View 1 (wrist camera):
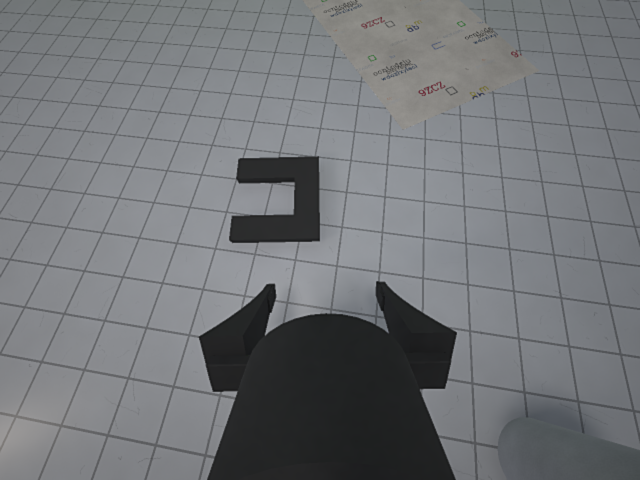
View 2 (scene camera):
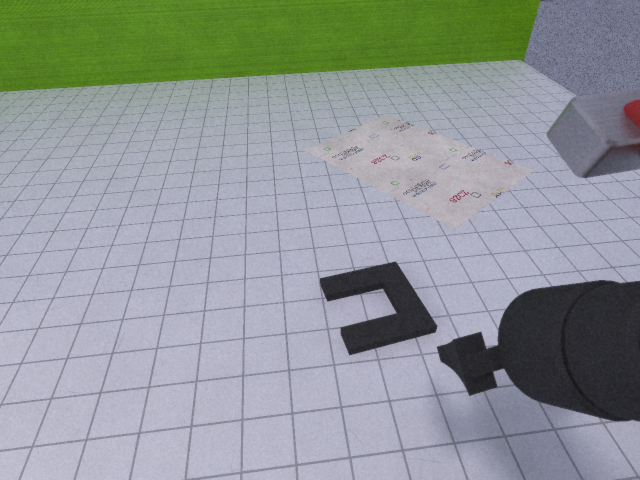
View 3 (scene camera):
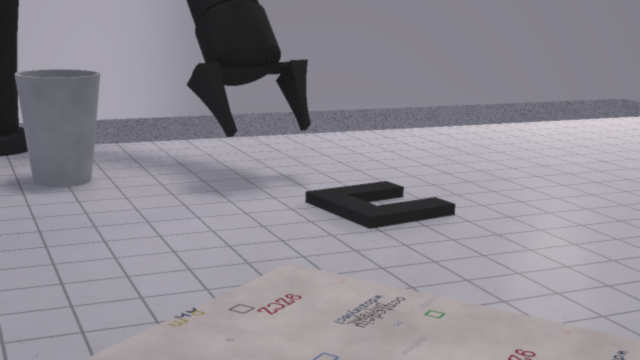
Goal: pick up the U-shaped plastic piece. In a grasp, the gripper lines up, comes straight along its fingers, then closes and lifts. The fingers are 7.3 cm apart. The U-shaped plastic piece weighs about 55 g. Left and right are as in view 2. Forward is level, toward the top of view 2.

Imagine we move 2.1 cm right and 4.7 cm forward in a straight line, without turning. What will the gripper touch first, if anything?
Nothing
